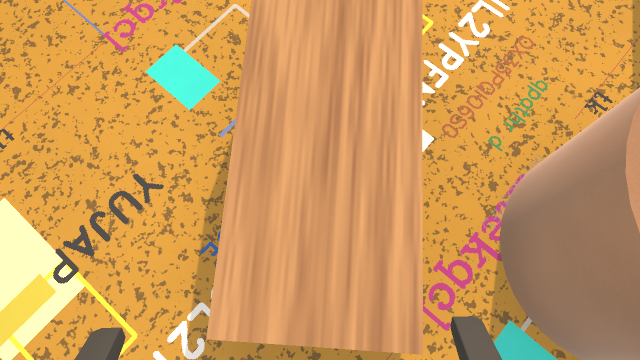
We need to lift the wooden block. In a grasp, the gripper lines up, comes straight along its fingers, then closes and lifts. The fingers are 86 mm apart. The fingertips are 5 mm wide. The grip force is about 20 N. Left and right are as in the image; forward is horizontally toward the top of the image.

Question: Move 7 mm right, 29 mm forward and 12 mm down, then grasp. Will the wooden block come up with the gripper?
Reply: No

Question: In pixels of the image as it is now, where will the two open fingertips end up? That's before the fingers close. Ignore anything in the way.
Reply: (176, 233) and (457, 224)

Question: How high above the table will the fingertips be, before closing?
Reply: 44 mm
